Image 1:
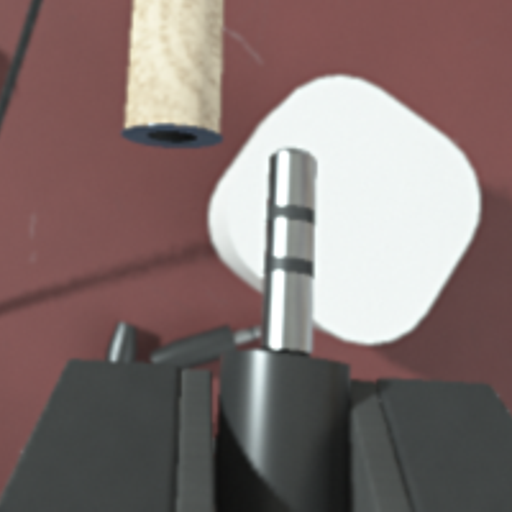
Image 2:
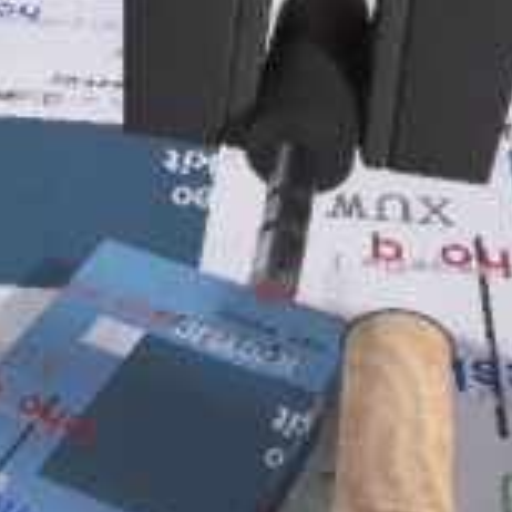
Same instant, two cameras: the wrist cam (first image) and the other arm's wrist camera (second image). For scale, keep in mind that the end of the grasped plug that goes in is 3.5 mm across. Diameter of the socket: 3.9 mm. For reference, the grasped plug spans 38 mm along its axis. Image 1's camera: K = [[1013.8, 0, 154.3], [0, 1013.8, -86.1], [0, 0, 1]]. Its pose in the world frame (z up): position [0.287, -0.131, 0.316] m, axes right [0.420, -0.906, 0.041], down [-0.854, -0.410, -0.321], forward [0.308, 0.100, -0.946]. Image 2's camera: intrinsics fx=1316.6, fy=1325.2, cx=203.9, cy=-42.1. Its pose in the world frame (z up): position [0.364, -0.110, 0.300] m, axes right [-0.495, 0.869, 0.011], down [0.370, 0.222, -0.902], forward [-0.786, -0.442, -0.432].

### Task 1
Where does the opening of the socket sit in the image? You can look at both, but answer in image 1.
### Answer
(172, 136)
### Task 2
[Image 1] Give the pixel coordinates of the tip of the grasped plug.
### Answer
(293, 152)
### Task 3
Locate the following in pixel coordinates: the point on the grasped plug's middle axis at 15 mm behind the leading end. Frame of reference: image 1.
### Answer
(284, 375)
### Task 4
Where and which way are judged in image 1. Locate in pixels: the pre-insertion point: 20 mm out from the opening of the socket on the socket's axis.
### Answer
(157, 430)
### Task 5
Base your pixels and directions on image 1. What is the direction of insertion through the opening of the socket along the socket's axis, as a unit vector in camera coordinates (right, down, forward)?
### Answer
[0.06, -0.90, 0.43]
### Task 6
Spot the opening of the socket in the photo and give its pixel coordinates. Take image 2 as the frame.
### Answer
(397, 349)
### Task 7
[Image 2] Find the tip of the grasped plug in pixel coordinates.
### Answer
(271, 292)
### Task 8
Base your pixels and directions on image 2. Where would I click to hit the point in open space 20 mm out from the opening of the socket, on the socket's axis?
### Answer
(402, 156)
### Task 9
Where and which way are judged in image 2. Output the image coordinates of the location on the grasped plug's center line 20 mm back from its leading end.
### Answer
(308, 104)
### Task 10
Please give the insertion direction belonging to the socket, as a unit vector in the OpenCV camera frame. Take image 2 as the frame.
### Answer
[-0.14, 0.53, -0.83]
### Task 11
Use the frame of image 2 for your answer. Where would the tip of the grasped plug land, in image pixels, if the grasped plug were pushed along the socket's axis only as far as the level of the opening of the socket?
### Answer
(270, 306)
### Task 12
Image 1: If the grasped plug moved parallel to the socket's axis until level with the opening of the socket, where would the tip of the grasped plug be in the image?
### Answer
(293, 134)
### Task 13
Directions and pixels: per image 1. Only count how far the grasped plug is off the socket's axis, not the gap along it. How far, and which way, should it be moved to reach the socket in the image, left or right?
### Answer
9 mm left
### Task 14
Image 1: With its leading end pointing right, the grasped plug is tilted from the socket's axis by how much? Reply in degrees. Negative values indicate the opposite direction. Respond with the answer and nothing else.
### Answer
3
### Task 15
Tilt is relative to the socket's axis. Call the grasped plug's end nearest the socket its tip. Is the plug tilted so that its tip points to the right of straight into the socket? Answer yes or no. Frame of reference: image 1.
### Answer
yes
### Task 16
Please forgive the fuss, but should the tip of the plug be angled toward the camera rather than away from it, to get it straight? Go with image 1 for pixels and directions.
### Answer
Yes
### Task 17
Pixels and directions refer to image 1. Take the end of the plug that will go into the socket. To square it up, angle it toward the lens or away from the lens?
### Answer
Toward the lens
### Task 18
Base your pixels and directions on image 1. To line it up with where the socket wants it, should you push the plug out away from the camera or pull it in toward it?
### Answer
Push out
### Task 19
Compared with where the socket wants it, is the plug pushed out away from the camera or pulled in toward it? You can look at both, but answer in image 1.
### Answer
Pulled in
